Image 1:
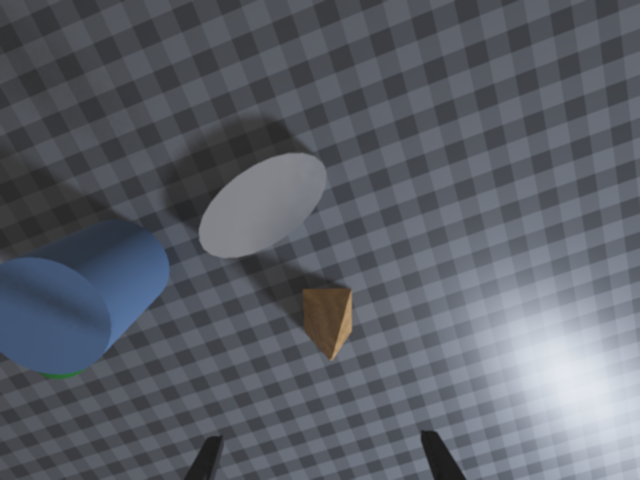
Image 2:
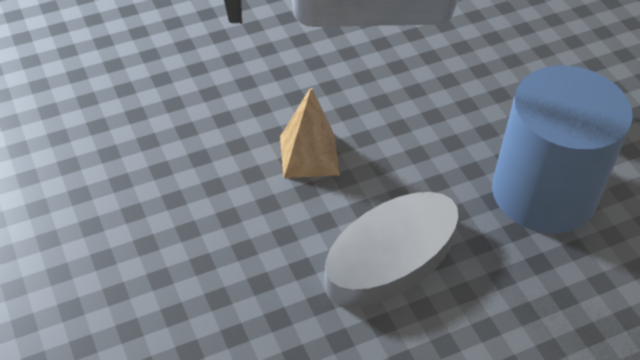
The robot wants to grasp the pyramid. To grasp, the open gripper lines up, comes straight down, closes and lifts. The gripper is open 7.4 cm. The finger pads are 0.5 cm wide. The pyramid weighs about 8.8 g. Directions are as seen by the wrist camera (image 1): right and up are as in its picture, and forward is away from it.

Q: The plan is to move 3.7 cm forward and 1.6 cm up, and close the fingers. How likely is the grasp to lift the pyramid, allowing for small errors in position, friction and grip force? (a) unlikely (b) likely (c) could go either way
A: c

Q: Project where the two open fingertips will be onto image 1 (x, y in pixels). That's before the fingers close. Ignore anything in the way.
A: (244, 363) and (398, 359)

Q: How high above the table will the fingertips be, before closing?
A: 5.1 cm
